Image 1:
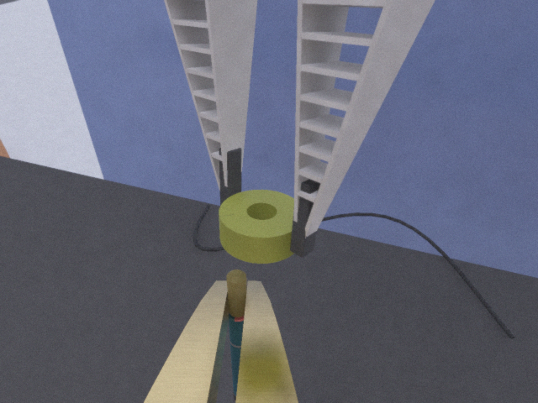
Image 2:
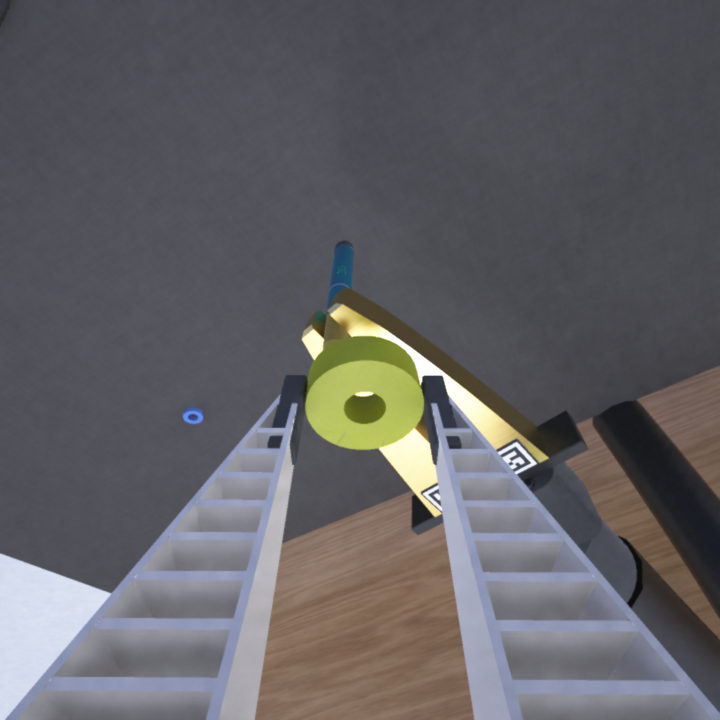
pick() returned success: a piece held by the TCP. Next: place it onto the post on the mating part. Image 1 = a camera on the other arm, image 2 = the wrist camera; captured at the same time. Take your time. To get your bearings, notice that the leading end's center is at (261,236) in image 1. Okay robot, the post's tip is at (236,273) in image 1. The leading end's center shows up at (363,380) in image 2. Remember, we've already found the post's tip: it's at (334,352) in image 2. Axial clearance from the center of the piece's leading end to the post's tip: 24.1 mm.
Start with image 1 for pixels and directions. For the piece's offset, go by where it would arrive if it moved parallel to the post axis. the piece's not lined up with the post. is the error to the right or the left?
to the right
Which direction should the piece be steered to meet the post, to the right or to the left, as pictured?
It should be steered to the left.
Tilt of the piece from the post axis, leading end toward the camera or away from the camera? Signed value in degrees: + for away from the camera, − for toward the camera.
2
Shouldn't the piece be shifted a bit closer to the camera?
No
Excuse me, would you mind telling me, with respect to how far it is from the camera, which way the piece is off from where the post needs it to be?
Too near the camera
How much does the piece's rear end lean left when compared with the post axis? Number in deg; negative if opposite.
-1
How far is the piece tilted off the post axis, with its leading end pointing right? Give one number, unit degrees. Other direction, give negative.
-1
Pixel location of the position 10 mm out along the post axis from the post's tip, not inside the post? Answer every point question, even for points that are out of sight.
(235,256)
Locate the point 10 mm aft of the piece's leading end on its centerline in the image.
(261,217)
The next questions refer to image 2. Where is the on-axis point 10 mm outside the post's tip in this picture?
(333,368)
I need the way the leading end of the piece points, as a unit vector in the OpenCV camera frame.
[-0.03, -0.58, 0.81]
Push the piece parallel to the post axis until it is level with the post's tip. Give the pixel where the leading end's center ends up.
(363,339)
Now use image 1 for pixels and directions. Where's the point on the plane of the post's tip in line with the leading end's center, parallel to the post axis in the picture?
(261,278)
